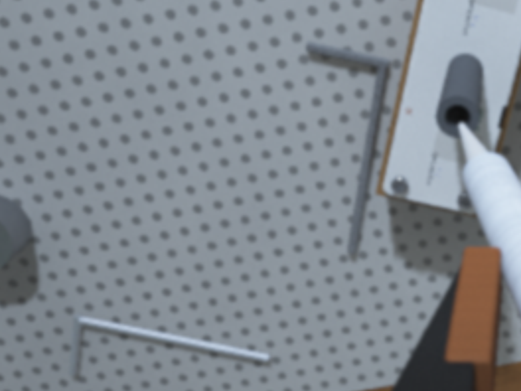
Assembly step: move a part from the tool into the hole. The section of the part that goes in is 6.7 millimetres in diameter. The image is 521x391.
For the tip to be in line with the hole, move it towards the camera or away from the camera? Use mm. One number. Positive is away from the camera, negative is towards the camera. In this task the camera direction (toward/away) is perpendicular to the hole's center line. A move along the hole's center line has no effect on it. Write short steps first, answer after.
Tip at (461, 125), hole at (457, 117)
Gap along the axis ≈ 17.5 mm
Pushed straight in, it lands at (464, 105)
Its miss has a component of 12.6 px towards the camera
Scale that way ≈ 3.57 px/mm
Offset = 12.6 / 3.57 = 3.5 mm
=> 3.5
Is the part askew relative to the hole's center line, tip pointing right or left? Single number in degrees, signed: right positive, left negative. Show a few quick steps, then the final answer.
Tip at (461, 125)
50 mm back along its center line: (502, 207)
If it were straight, that would be at (449, 207)
The difference has a component of 53.2 px right
At about 5.32 px/mm, that's 53.2 / 5.32 = 10.0 mm
Its tail end leans asin(10.0 / 50) = 12° that way, so its tip points left
=> -12
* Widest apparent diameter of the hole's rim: 27 px
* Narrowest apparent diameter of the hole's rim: 25 px
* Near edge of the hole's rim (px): (459, 104)
